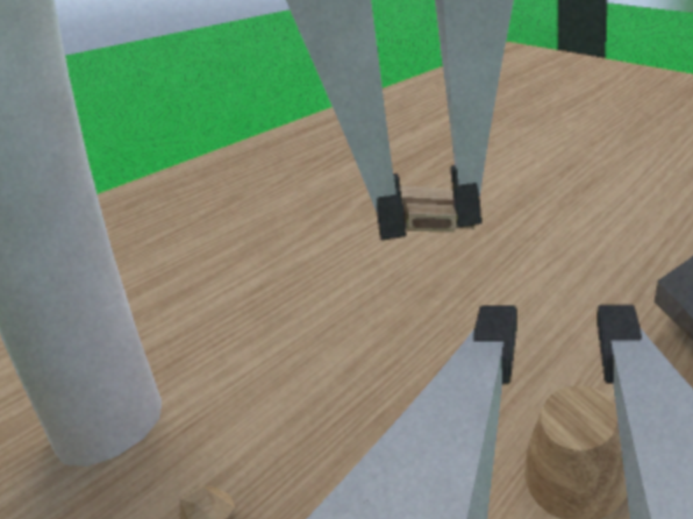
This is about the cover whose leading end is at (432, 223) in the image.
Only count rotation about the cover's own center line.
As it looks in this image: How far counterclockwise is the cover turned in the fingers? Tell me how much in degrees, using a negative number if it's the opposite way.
-12.4
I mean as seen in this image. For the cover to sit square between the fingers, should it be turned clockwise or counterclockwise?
counterclockwise
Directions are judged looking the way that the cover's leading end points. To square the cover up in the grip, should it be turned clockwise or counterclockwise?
clockwise
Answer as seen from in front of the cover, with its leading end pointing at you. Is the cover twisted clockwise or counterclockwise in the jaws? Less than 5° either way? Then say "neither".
clockwise
